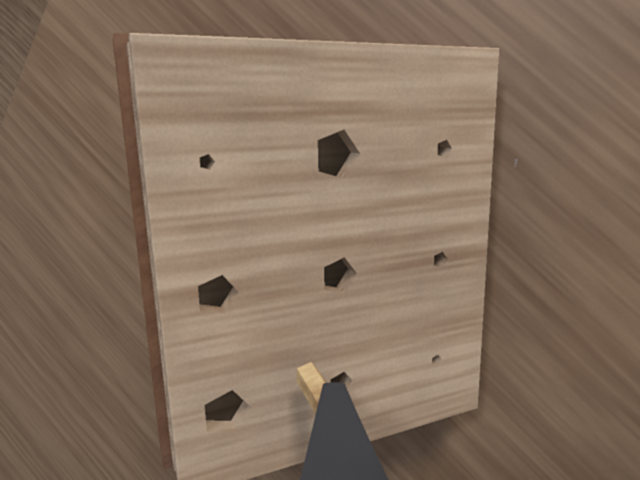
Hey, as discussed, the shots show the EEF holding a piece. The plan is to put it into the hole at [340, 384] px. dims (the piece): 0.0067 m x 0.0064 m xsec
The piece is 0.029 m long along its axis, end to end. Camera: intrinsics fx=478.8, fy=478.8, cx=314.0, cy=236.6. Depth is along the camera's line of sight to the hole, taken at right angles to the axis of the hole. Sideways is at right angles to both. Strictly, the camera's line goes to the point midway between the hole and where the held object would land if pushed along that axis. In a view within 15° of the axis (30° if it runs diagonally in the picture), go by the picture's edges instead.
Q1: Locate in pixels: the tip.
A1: x=306, y=372
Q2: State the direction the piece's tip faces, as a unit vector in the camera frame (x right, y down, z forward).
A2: [-0.39, -0.37, 0.84]
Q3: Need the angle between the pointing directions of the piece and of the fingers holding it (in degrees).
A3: 25
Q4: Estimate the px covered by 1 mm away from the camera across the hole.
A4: 2.7
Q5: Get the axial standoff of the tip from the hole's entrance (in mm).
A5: 7.7
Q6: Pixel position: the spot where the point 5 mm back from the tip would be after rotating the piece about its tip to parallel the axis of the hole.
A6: x=313, y=381
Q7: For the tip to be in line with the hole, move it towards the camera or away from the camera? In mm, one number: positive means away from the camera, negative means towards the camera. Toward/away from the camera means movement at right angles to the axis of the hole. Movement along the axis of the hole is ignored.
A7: 17.0
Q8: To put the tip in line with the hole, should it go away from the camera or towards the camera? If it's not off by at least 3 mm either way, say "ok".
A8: Away
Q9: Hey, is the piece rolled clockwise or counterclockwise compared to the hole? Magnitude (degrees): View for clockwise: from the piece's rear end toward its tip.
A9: 2° clockwise
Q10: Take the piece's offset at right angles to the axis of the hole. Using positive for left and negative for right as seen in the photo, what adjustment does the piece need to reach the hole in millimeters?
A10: -5.2 mm
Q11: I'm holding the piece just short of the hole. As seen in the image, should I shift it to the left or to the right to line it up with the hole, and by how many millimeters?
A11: To the right, 5.2 mm
